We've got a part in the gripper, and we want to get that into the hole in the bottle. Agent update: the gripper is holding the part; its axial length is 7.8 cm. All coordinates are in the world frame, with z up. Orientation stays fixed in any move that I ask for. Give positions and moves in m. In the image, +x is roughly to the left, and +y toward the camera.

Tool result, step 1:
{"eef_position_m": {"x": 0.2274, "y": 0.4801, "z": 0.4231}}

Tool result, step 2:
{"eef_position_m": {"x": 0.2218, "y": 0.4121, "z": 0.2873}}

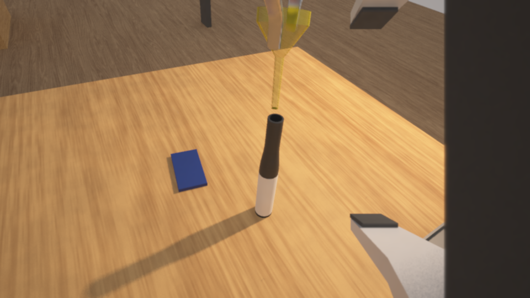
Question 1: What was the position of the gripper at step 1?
{"x": 0.2274, "y": 0.4801, "z": 0.4231}
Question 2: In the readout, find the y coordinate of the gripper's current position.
0.4121 m
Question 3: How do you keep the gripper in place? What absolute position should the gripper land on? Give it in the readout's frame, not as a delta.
{"x": 0.2218, "y": 0.4121, "z": 0.2873}
